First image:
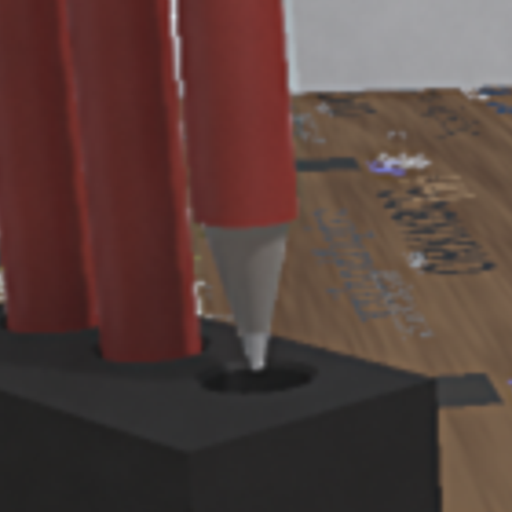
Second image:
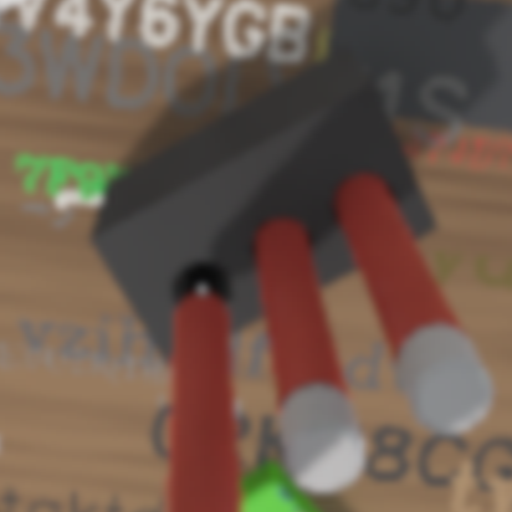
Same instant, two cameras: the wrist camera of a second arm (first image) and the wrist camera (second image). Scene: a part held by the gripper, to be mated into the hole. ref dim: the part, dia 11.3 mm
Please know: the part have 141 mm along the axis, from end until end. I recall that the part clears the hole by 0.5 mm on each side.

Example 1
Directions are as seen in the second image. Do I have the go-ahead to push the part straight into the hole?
Yes. It's lined up and straight, so push it straight in.
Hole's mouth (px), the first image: [256, 376]
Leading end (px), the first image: [256, 367]
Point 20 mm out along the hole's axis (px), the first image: [243, 200]
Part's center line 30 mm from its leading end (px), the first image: [236, 97]
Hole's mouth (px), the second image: [202, 289]
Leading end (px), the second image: [201, 291]
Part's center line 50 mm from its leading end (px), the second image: [202, 386]
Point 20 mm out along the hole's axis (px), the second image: [203, 323]
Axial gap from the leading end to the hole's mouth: 1.1 mm
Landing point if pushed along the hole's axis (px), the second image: [201, 289]
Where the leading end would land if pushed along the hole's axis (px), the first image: [257, 376]
